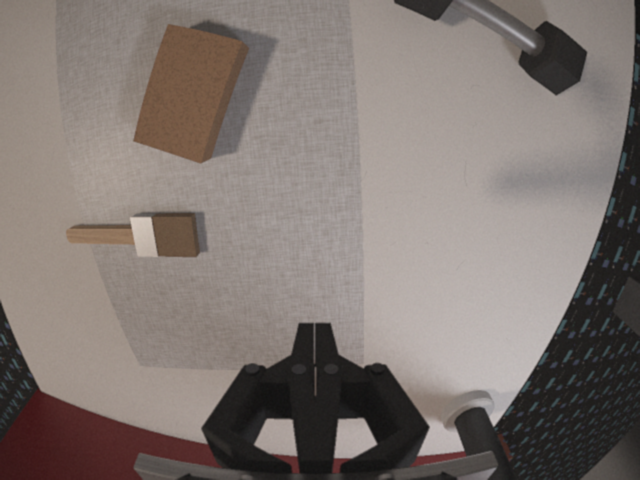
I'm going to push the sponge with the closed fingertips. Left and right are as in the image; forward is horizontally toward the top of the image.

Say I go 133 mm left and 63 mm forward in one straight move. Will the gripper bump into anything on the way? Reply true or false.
false
